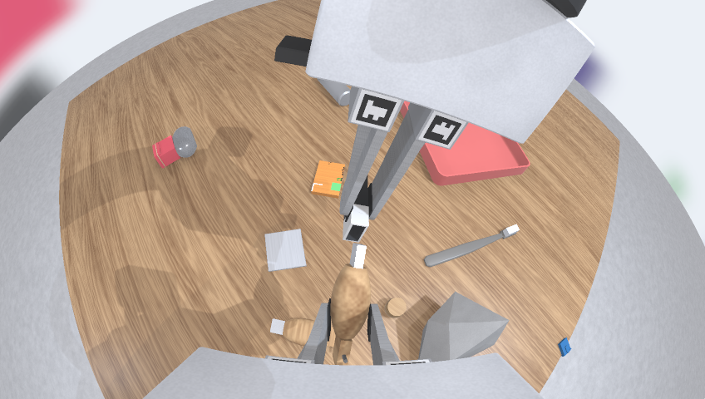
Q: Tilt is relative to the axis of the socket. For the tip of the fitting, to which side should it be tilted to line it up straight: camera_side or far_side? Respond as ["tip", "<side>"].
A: ["tip", "far_side"]
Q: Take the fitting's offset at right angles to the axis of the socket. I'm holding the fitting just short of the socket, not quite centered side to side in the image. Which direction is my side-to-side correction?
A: Leftward.
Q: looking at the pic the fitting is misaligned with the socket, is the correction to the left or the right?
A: to the left
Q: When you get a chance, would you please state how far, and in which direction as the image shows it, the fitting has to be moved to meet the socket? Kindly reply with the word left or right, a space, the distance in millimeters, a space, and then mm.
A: left 2 mm
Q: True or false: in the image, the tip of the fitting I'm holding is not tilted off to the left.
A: True
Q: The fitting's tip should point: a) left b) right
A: a
